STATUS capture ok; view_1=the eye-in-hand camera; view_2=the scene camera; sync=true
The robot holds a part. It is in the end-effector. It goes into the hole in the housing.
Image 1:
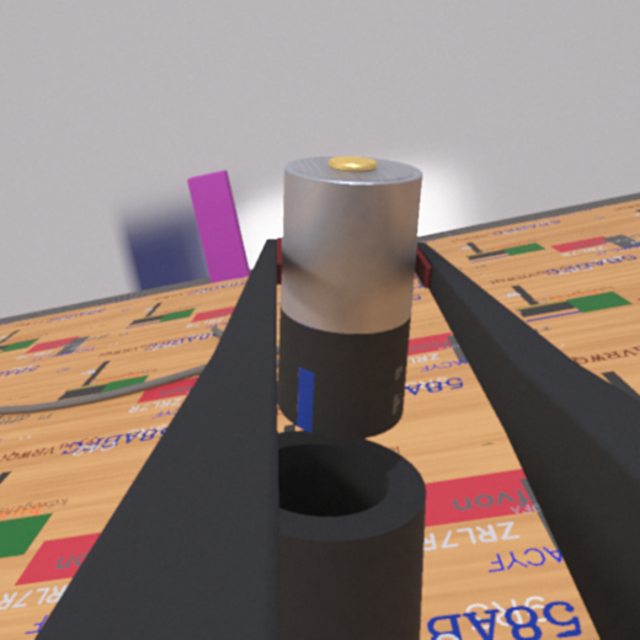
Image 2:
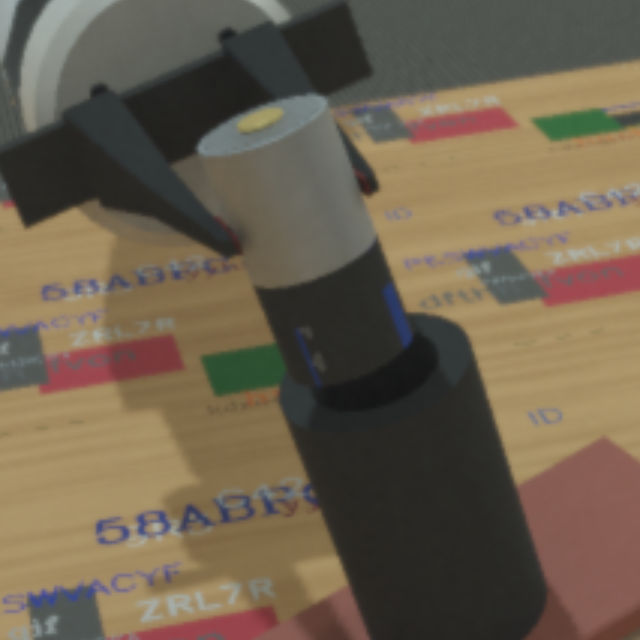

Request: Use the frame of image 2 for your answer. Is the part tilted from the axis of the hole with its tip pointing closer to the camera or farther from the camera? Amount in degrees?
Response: 9.1° closer

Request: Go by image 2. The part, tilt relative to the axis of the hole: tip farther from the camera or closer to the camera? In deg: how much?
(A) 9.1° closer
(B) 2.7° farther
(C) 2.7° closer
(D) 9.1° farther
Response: A

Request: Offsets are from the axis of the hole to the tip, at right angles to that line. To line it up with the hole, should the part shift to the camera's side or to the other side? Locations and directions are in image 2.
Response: the other side

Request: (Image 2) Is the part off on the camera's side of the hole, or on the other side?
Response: the camera's side
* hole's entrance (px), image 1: [318, 476]
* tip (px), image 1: [339, 403]
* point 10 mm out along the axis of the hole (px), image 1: [320, 427]
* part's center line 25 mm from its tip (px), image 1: [345, 290]
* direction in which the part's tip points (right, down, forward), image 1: [-0.02, 0.97, 0.24]
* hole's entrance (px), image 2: [373, 370]
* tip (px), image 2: [351, 353]
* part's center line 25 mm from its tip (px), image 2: [307, 241]
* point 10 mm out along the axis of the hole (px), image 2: [360, 330]
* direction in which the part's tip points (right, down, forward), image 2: [0.35, 0.87, 0.35]
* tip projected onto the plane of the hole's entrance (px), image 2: [367, 399]
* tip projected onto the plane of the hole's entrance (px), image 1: [337, 455]

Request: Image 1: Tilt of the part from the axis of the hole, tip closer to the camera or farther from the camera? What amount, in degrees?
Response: 9.2° farther

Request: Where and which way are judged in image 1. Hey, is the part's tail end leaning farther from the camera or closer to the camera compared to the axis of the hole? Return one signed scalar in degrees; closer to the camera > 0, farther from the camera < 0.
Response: 9.2
